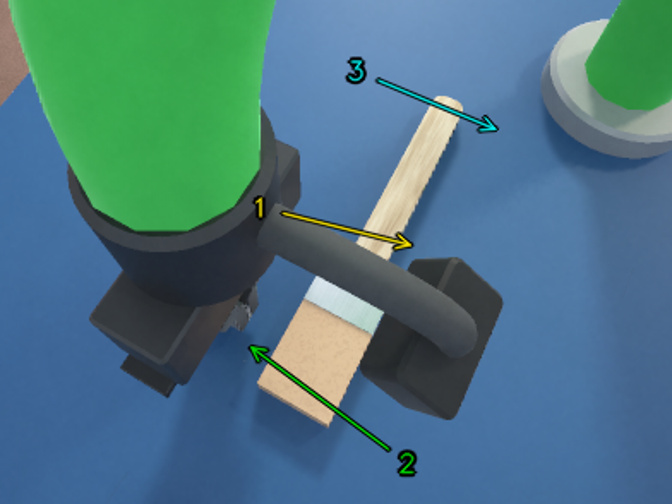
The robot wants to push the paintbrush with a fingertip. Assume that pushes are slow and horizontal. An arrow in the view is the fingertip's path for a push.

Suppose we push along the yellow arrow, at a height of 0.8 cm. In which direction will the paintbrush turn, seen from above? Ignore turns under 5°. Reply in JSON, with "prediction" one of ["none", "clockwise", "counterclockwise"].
{"prediction": "clockwise"}

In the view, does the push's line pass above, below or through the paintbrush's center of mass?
Above it

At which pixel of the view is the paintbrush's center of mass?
(367, 261)

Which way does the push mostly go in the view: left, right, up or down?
right

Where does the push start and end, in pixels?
From (282, 213) to (409, 244)
